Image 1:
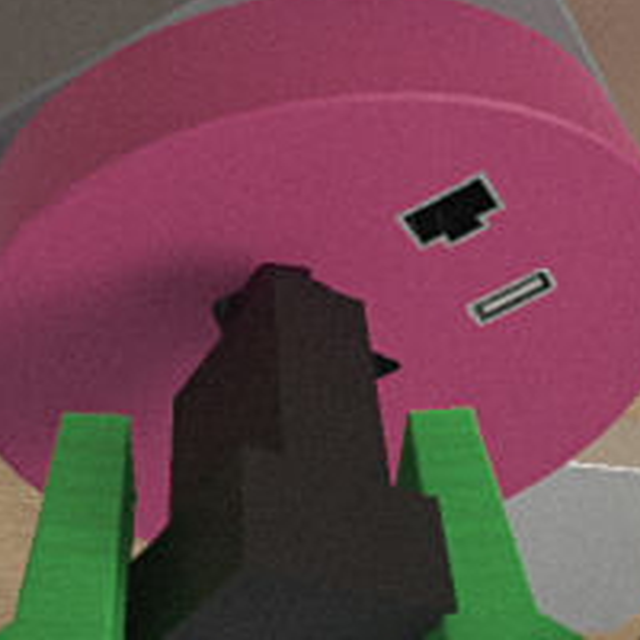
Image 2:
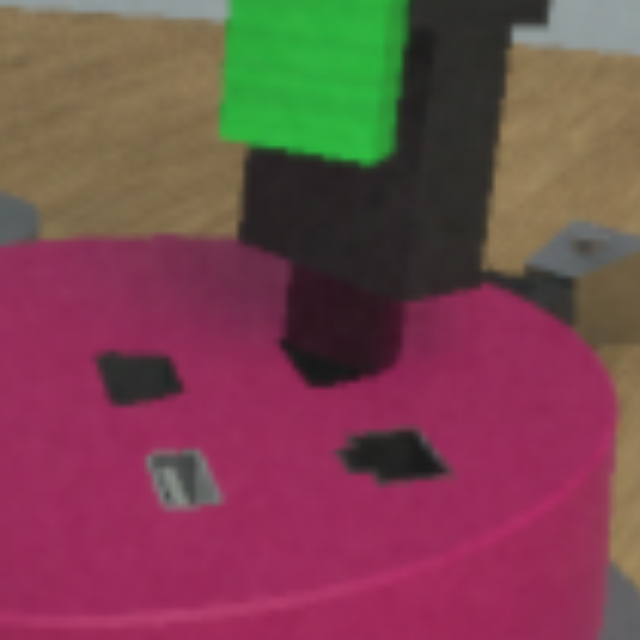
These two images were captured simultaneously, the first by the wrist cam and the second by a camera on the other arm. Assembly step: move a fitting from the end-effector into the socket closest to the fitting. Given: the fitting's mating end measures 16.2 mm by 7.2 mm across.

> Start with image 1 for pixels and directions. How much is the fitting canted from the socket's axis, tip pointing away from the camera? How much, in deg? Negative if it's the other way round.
5
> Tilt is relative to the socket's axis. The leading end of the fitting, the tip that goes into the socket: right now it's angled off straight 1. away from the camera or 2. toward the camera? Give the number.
1
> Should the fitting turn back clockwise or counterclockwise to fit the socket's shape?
clockwise
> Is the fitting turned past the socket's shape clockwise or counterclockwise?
counterclockwise
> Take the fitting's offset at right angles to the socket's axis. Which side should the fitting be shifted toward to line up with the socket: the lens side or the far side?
the far side
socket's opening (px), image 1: [265, 302]
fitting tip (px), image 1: [262, 295]
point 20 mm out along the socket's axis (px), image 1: [280, 413]
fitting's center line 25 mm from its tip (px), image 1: [268, 429]
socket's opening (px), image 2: [327, 359]
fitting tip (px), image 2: [346, 354]
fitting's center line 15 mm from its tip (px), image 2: [359, 234]
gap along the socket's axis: 0.7 mm
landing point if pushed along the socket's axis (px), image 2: [346, 359]
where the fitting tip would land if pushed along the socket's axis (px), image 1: [262, 292]
